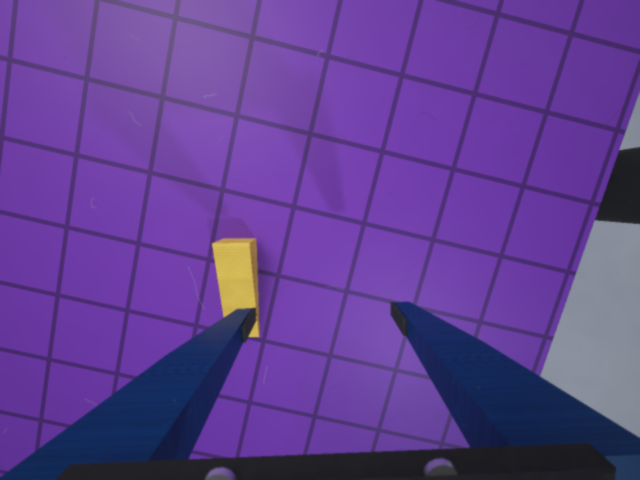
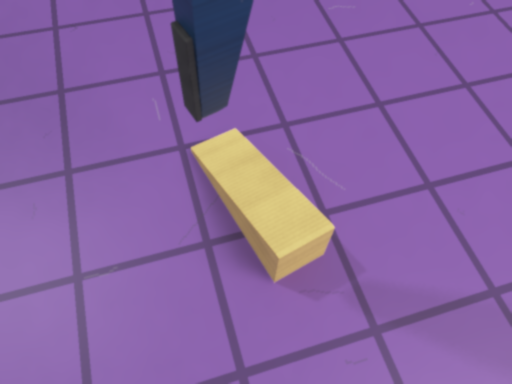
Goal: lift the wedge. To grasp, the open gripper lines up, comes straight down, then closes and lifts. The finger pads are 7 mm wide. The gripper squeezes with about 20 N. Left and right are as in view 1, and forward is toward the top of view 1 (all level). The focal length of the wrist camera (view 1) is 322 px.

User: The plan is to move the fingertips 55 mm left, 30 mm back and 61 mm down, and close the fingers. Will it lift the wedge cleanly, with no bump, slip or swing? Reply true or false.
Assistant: false

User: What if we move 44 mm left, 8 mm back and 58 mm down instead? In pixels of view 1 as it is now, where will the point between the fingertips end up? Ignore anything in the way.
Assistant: (254, 290)

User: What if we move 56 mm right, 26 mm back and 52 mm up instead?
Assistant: (498, 444)

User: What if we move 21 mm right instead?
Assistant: (367, 310)

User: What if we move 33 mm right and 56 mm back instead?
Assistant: (389, 420)

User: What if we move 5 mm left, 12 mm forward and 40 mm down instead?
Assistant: (313, 268)

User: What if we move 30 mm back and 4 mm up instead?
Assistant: (323, 375)

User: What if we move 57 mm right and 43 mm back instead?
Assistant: (438, 394)

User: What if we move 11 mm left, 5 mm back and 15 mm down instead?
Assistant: (300, 310)
